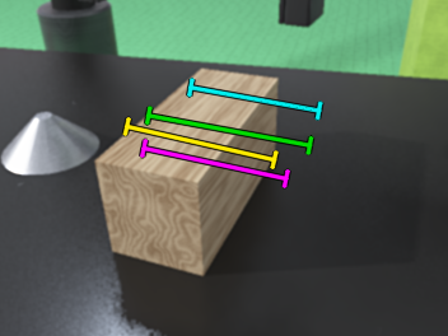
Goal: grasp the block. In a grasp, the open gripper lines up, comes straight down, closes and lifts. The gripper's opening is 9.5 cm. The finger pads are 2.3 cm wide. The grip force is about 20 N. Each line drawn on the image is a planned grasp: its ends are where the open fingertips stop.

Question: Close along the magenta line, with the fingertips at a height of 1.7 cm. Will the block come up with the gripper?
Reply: Yes
